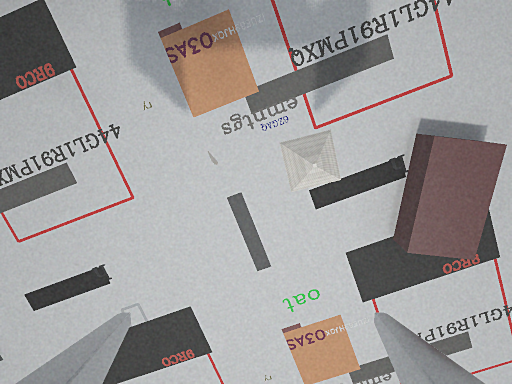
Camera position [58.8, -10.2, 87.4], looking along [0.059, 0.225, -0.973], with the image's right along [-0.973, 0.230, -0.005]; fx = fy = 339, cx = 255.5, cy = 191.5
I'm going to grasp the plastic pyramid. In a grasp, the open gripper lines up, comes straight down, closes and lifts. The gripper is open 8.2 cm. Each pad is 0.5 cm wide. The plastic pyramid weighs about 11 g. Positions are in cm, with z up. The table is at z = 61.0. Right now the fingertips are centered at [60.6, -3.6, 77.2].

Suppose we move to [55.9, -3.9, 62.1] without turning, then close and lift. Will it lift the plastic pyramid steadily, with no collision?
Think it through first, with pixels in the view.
Open fingertips: [260, 184] and [368, 184]
Their height above the table: 1.1 cm
Way in: clear.
Between the pads: nothing. They close 0.2 cm short of it.
Answer: No.

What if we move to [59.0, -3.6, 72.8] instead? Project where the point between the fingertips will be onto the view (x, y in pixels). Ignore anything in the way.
[287, 253]

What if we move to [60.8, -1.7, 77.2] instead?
[259, 366]

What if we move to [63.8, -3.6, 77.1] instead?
[160, 333]

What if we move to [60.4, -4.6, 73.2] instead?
[252, 244]
